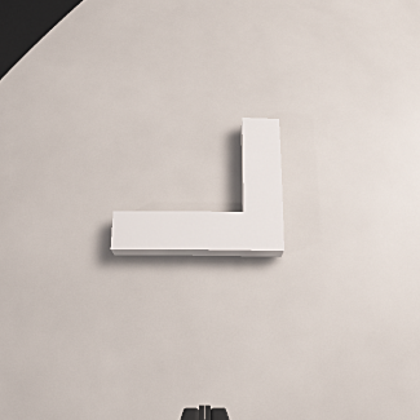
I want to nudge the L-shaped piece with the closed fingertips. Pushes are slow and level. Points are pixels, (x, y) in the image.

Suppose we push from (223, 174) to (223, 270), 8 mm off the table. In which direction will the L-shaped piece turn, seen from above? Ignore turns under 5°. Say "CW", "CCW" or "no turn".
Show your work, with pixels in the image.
In the image, it goes mostly down.
The center of mass is at (223, 206).
The push's line passes through the center of mass.
Pushing down, through the center of mass, slides it with almost no turn.
Answer: no turn
